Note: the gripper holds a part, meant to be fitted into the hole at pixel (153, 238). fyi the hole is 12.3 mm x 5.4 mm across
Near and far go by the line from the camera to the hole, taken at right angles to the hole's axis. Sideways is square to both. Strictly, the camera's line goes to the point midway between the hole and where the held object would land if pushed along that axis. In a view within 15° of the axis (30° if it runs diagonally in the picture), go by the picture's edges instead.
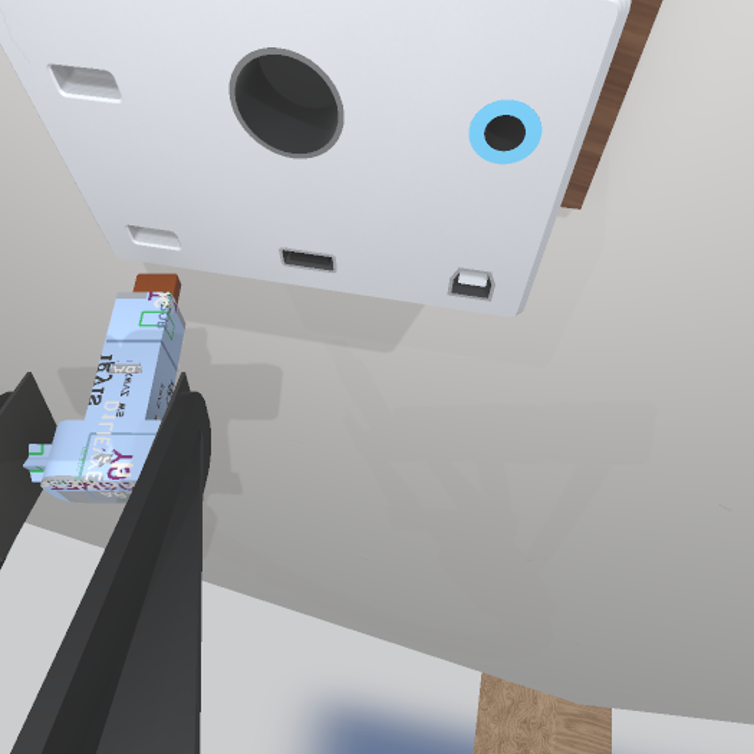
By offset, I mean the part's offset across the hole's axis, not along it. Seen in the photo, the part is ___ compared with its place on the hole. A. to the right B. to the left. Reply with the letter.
A
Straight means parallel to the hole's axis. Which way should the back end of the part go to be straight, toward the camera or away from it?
Away from the camera, by 6°.
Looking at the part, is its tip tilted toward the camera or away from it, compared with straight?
away
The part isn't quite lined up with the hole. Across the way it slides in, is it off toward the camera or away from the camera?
away
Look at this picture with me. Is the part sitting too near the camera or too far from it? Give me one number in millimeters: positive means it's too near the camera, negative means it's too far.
-13.2 mm
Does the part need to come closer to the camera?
Yes.
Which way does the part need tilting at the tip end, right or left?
Right
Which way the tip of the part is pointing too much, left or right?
It points too much to the left.
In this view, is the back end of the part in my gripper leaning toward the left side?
No
